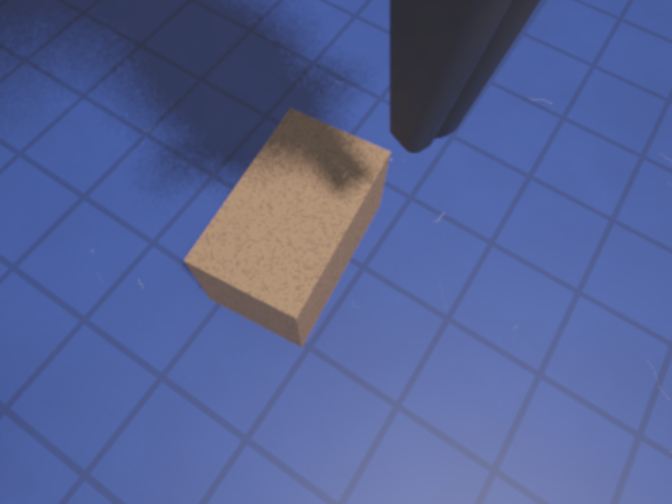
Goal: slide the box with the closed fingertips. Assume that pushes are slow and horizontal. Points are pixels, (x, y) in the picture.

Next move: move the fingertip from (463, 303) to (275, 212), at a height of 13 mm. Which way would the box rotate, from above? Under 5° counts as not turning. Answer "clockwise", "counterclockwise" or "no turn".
counterclockwise
